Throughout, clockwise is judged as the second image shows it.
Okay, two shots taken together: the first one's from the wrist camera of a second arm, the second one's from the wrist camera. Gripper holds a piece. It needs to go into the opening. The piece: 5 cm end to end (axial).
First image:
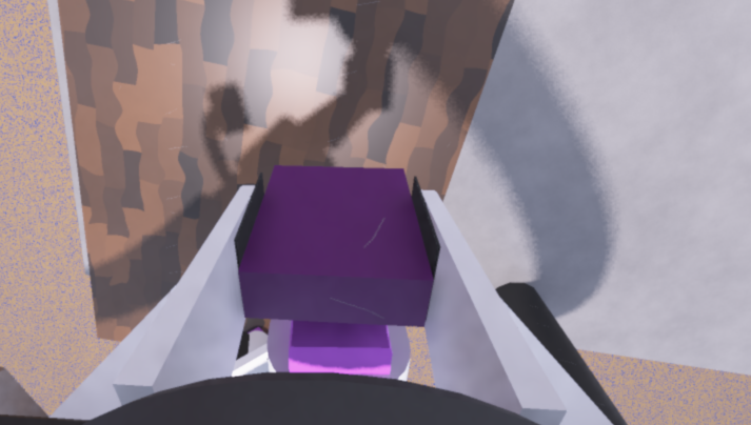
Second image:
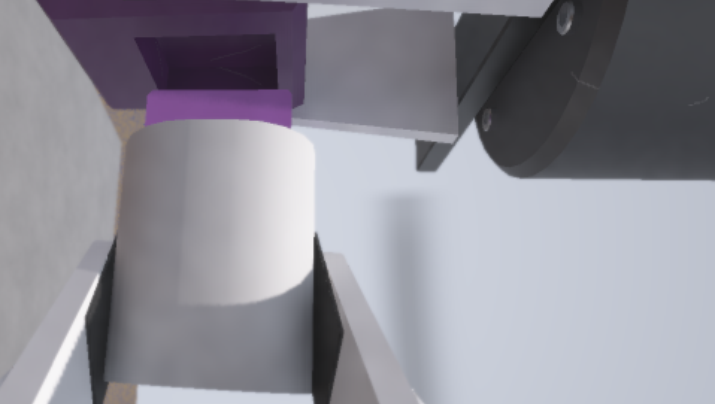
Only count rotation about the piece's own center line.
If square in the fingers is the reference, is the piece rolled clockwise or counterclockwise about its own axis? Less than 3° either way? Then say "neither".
counterclockwise
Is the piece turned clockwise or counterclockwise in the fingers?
counterclockwise
